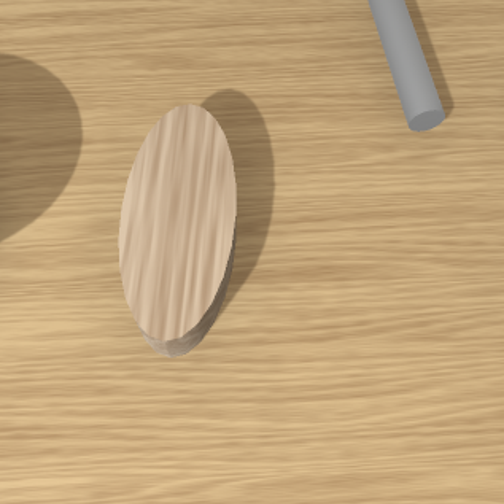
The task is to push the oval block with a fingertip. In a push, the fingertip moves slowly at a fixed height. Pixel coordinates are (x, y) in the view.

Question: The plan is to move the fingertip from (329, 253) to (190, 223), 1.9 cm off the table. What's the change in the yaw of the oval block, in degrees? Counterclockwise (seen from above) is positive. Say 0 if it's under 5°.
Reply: 0
